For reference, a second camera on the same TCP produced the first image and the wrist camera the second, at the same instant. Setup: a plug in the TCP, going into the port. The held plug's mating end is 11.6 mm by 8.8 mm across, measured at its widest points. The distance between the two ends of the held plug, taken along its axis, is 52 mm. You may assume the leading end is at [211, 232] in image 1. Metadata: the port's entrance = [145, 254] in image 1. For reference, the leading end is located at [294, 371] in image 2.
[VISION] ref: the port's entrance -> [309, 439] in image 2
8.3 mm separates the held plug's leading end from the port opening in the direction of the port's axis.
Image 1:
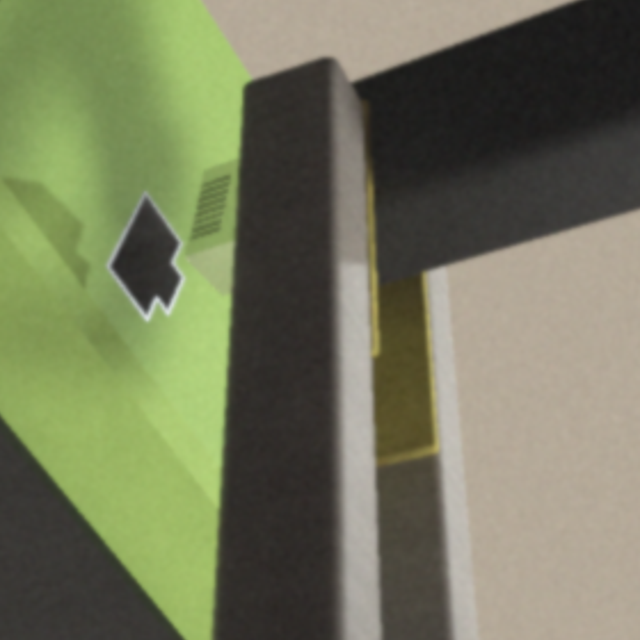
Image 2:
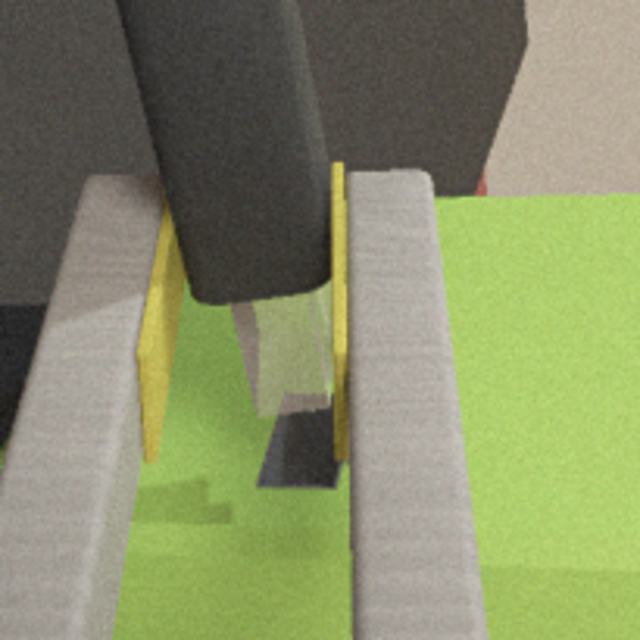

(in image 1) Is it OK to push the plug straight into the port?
No. Turn the plug 12° clockwise, as seen from its rear end. Then guide it straight in.
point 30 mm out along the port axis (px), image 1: [398, 171]
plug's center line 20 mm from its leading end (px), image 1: [382, 176]
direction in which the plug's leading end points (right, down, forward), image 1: [-0.84, 0.31, 0.45]
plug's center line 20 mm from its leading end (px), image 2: [254, 192]
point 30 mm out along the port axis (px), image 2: [250, 175]
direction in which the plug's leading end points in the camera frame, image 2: [0.17, 0.86, 0.48]
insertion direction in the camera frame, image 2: [0.17, 0.86, 0.48]
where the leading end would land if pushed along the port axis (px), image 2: [309, 438]
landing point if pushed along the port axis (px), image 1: [146, 254]
